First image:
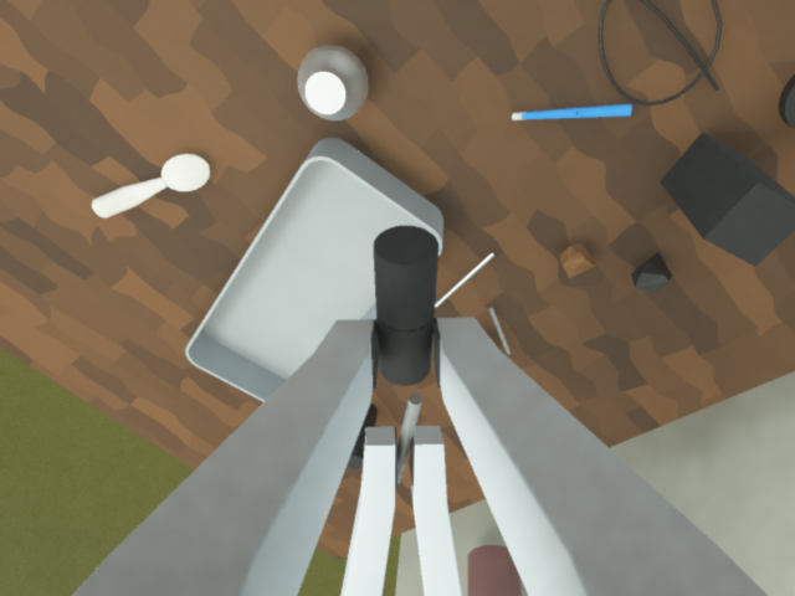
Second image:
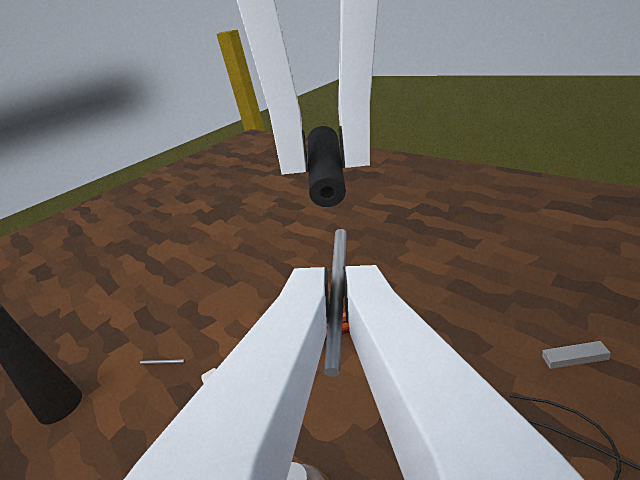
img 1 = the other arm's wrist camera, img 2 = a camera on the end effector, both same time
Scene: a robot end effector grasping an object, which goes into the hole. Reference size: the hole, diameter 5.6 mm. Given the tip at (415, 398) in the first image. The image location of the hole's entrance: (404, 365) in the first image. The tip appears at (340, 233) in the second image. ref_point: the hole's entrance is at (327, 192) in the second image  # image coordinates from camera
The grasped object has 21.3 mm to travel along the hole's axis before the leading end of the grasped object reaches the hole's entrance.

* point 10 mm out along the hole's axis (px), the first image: (404, 386)
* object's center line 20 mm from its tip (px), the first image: (407, 431)
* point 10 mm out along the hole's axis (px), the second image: (328, 208)
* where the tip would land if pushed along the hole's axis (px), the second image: (336, 198)
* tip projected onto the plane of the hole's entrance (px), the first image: (417, 356)

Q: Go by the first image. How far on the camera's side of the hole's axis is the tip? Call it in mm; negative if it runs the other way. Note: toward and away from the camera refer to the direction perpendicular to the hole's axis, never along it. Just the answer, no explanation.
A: -3.3

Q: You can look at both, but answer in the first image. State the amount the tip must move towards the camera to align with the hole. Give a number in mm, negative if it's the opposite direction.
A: 3.3

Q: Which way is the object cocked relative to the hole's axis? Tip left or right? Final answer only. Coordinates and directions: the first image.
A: right

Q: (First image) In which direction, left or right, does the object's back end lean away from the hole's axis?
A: left

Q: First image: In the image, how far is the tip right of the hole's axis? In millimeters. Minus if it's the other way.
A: 3.4

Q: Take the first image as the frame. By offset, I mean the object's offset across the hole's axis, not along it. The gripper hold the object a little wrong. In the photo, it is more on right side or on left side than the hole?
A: Right side

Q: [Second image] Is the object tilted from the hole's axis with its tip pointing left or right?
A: right

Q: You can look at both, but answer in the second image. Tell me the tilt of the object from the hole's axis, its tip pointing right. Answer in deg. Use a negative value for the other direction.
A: 6.8
